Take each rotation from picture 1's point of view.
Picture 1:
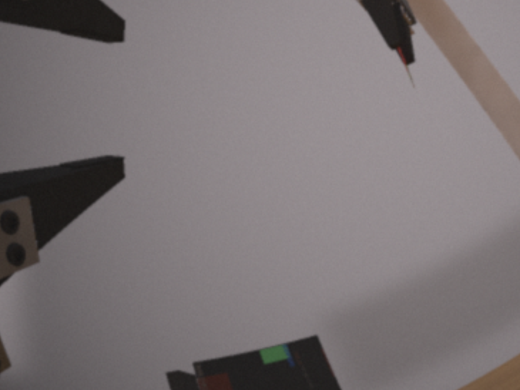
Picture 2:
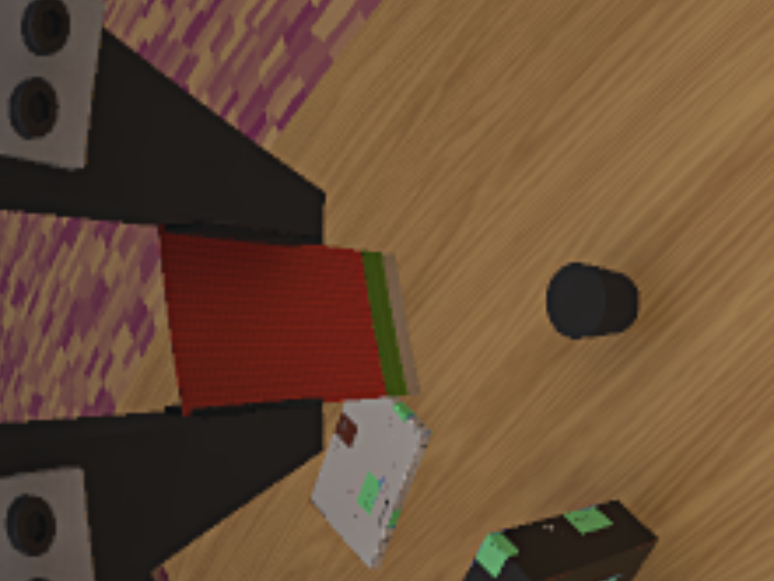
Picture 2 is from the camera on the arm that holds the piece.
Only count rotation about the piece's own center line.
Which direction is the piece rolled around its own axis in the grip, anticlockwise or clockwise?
clockwise
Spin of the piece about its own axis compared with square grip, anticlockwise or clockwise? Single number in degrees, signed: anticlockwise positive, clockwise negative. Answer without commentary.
-14
